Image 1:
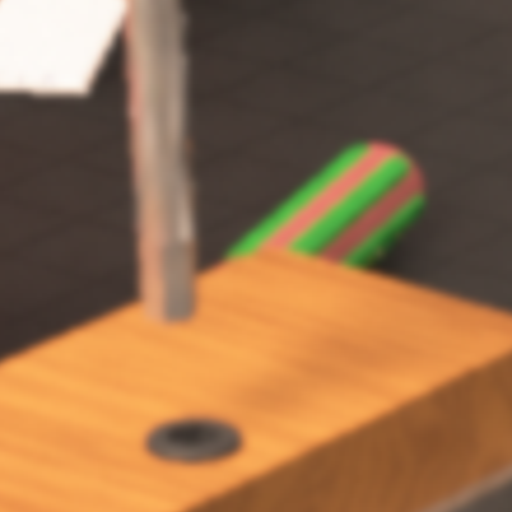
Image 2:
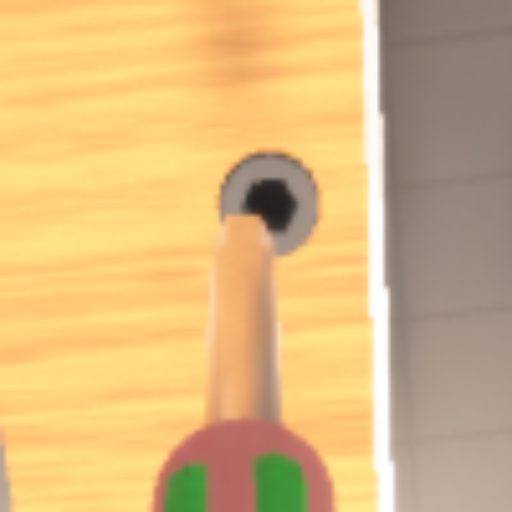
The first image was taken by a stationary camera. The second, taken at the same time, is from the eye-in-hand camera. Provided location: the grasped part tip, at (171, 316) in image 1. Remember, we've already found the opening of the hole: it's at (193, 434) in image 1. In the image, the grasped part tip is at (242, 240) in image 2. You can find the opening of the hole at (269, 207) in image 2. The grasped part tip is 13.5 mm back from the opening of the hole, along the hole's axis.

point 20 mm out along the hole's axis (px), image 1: (190, 267)
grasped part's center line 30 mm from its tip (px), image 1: (156, 63)
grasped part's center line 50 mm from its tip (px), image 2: (243, 426)
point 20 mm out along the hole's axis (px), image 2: (272, 254)
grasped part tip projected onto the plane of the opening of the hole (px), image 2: (242, 209)
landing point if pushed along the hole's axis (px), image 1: (174, 428)
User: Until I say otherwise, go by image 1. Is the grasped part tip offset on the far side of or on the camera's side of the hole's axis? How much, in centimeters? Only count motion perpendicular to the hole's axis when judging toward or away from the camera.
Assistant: far side, 0.2 cm
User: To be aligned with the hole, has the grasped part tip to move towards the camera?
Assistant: yes
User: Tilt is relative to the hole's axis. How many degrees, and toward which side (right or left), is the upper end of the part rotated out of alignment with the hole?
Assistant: 2° to the left
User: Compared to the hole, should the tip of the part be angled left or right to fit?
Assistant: Left.
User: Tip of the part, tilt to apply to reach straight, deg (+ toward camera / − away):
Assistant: 2°
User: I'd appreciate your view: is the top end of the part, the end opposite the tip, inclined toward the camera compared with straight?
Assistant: Yes
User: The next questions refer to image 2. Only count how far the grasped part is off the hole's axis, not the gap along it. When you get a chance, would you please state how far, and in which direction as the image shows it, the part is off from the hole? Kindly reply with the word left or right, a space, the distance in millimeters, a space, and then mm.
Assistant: left 3 mm
